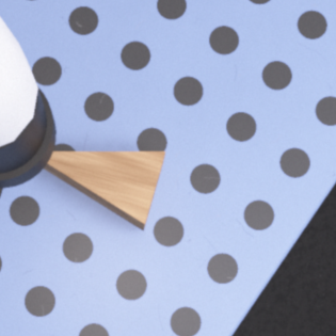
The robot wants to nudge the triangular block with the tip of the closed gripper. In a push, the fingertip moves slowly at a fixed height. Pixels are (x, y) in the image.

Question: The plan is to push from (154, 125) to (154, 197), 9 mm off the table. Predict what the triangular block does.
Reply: It slides, and turns clockwise by about 50° (seen from above).

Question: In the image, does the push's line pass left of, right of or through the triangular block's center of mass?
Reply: Right of it

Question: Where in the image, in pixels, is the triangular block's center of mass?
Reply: (113, 180)

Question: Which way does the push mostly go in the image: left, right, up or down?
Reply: down
